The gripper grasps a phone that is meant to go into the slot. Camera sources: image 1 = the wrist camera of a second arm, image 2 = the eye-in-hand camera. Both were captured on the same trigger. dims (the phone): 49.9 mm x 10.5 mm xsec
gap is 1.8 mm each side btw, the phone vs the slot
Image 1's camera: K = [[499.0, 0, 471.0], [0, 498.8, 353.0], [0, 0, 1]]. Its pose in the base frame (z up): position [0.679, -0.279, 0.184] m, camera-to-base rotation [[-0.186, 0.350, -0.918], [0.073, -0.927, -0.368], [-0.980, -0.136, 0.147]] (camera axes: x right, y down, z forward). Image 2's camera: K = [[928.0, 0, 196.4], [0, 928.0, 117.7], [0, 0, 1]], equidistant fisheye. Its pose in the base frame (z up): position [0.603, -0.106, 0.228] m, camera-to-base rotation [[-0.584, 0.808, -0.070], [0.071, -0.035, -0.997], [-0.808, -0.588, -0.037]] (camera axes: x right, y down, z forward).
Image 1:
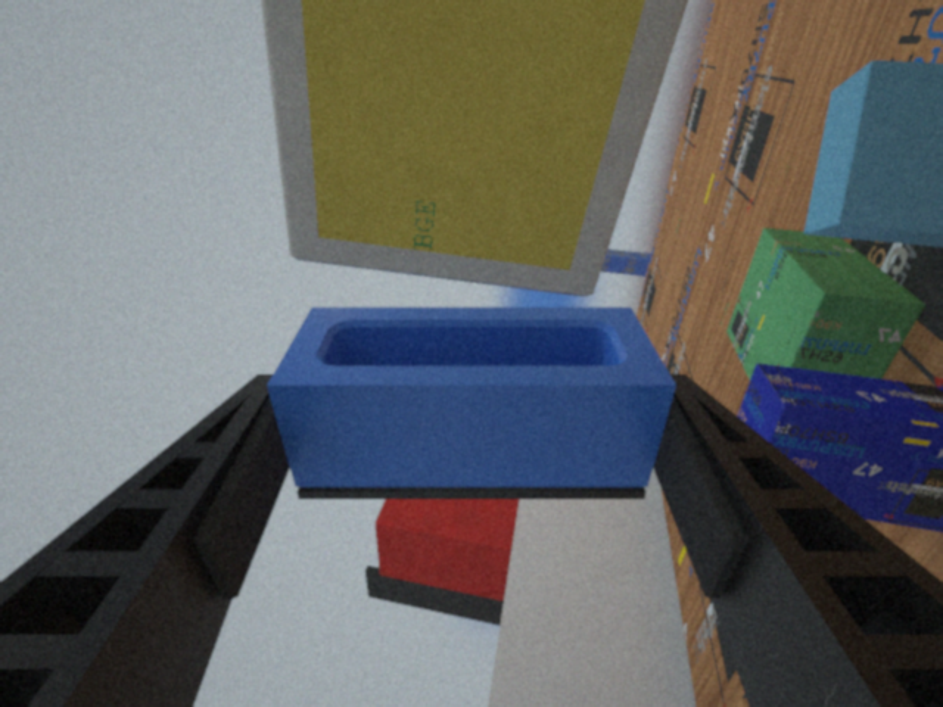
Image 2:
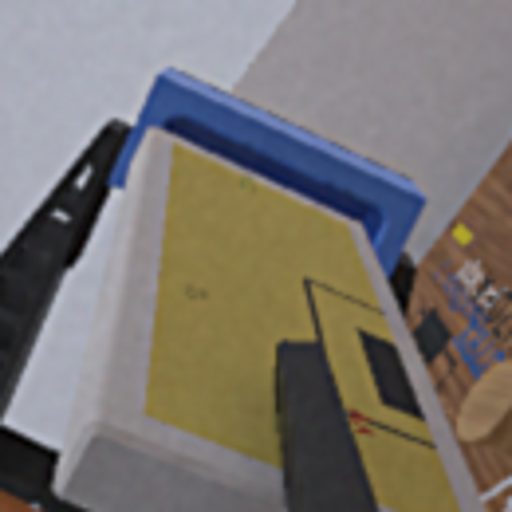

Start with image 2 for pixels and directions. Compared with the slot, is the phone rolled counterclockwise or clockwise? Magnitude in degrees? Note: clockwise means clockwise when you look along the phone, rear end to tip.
clockwise, 2°
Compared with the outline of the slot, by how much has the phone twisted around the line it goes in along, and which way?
Clockwise, 2°.
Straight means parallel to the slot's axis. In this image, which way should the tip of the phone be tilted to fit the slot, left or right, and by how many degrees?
Right, 4 degrees
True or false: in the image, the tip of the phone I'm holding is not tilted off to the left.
False
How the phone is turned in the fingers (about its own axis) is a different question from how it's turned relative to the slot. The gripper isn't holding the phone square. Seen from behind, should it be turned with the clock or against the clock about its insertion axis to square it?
It should be turned against the clock.
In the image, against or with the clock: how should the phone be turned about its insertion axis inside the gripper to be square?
against the clock
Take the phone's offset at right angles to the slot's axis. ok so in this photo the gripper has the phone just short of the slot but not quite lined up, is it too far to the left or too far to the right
too far to the left
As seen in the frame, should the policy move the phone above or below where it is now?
Below
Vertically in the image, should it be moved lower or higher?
Lower
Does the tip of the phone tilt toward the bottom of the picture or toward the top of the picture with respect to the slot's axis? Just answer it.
up
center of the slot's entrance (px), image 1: (471, 341)
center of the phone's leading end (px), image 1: (445, 266)
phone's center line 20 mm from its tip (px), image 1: (457, 144)
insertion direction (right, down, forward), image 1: [0.00, 0.84, 0.54]
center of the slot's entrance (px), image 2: (268, 192)
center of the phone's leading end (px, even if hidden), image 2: (248, 197)
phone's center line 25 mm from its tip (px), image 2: (255, 242)
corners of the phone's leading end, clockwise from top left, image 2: (152, 129), (359, 226), (339, 260), (134, 165)
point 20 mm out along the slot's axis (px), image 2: (267, 211)
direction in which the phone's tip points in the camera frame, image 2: [0.01, -0.25, 0.97]
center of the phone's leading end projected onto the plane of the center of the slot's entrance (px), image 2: (250, 183)
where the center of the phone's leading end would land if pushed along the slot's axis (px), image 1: (447, 341)
